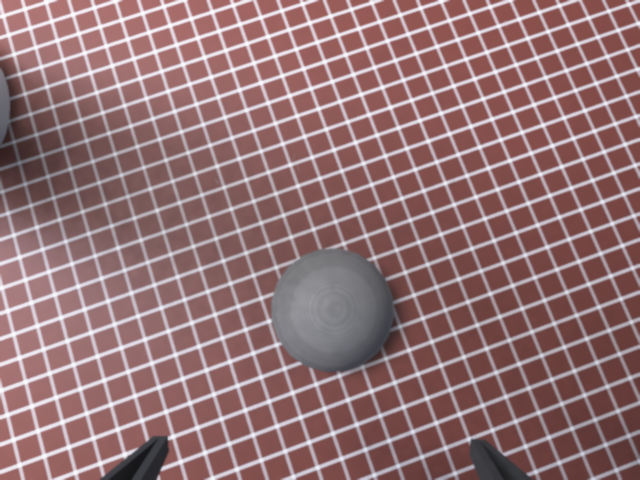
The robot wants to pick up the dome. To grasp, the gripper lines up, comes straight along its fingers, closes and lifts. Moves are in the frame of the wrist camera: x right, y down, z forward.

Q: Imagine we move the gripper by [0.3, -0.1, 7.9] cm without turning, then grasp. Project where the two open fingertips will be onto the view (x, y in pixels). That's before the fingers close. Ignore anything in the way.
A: [240, 356] and [415, 358]

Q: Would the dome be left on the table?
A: Yes.

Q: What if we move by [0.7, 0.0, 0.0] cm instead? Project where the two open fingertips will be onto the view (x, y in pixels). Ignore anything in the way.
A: [199, 443] and [500, 447]

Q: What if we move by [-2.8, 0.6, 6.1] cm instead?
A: [146, 386] and [340, 388]
